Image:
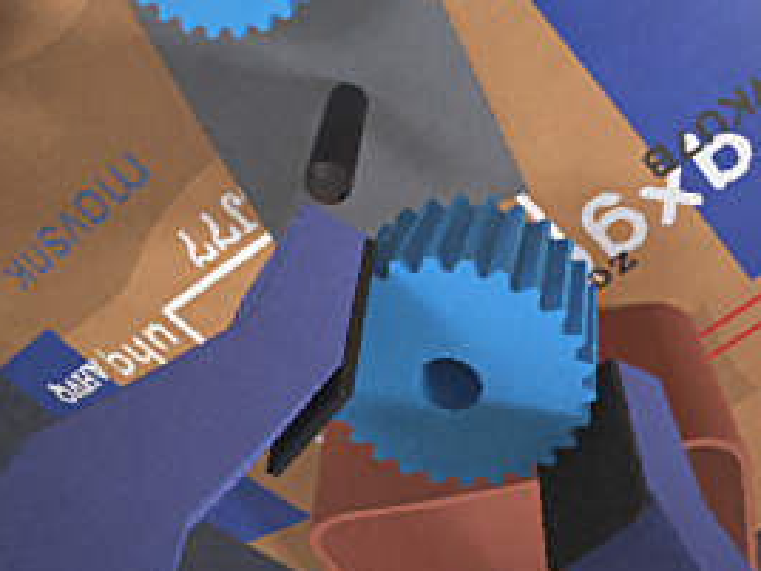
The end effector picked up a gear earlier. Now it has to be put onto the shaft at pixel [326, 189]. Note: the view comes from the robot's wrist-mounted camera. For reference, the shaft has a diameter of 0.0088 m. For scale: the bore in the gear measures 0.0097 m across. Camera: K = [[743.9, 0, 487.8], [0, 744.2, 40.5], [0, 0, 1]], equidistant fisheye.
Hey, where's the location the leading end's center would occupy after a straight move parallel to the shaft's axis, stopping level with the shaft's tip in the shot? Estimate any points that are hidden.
(472, 267)
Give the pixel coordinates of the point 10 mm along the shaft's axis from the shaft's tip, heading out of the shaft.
(318, 222)
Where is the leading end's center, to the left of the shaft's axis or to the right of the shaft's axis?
right
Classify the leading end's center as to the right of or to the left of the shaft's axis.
right
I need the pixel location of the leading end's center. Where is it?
(474, 306)
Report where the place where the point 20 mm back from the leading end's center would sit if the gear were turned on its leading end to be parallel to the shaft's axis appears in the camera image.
(480, 391)
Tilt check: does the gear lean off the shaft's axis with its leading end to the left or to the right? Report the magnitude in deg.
right, 12.7°
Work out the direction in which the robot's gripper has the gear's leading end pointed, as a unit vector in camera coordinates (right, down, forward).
[0.14, -0.17, 0.97]
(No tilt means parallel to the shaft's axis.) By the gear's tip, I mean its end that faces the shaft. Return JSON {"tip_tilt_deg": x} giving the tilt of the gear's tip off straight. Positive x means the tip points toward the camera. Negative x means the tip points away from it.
{"tip_tilt_deg": -9.7}
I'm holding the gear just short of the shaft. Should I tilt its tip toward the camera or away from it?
Toward the camera.
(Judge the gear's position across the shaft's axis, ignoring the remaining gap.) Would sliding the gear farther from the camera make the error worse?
Yes
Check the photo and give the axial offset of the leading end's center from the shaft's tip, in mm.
10.7 mm
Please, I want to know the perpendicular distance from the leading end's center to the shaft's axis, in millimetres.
30.6 mm
